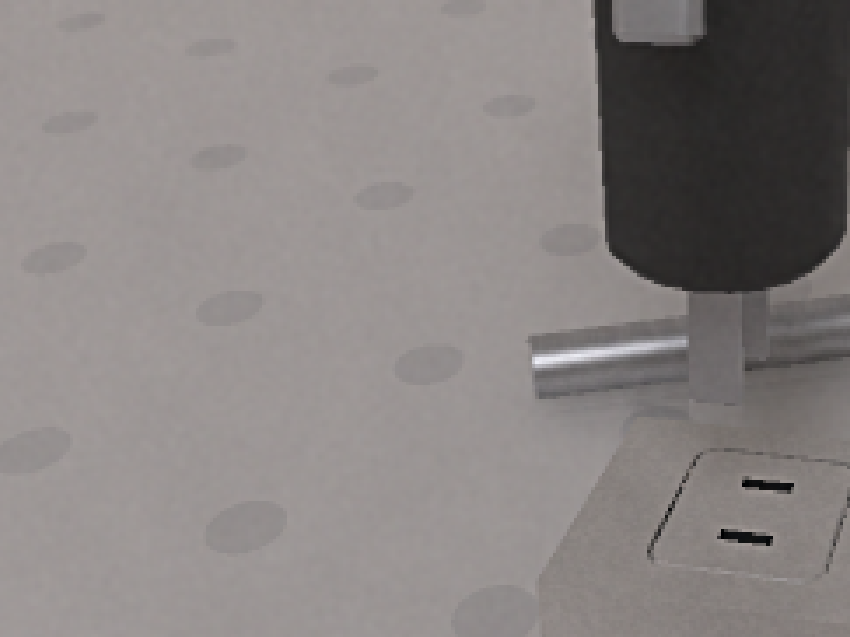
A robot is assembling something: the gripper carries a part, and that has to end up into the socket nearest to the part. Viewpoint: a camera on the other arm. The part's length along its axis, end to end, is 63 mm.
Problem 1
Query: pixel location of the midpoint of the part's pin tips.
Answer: (730, 378)
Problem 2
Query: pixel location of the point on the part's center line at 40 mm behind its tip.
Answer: (726, 64)
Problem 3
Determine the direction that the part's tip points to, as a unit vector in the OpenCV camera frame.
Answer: [0.00, 0.89, 0.45]
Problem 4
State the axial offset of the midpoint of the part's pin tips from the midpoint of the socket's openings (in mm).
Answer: 23 mm
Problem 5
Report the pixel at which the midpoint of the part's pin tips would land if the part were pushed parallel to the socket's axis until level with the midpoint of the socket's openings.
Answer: (733, 529)
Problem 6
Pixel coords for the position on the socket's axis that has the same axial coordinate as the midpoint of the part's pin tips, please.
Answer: (754, 362)
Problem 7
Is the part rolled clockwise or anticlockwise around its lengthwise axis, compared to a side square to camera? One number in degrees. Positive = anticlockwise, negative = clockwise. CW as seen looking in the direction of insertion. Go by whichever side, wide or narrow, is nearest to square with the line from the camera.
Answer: -16
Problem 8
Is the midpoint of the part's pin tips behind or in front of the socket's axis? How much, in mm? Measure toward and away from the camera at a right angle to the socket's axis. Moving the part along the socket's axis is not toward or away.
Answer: In front, 4 mm
